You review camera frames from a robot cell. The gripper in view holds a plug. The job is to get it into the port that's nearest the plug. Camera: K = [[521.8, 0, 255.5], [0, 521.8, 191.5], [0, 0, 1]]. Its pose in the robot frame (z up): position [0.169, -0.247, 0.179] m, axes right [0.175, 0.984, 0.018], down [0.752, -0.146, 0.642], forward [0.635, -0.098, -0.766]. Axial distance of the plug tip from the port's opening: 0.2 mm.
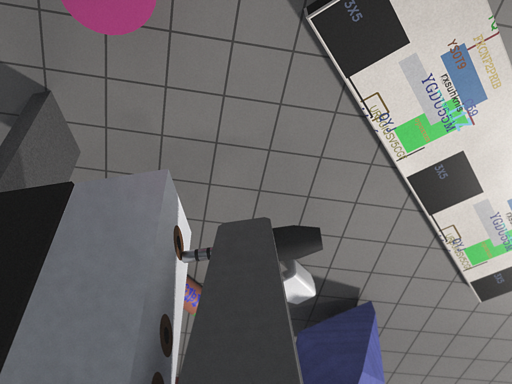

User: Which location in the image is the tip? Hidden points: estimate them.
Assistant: [182, 257]

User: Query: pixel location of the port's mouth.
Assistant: [178, 242]

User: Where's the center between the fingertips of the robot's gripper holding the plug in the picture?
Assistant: [249, 237]

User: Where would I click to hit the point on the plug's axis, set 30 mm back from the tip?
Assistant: [285, 243]

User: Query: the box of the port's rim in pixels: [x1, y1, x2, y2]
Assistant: [176, 235, 180, 249]

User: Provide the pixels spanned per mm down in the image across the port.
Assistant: 3.5

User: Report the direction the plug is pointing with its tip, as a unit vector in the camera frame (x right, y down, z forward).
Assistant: [-0.98, 0.15, 0.13]

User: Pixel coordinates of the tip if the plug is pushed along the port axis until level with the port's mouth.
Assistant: [181, 257]

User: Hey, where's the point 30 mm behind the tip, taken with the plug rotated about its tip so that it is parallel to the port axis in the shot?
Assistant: [286, 243]

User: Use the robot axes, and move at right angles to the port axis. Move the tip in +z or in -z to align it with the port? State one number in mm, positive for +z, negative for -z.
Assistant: -2

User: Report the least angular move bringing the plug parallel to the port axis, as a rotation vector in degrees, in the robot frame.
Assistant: [-2, 0, -1]

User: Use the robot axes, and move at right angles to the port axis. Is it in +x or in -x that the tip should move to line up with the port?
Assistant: -x

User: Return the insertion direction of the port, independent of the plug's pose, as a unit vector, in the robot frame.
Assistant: [0.00, -1.00, 0.00]
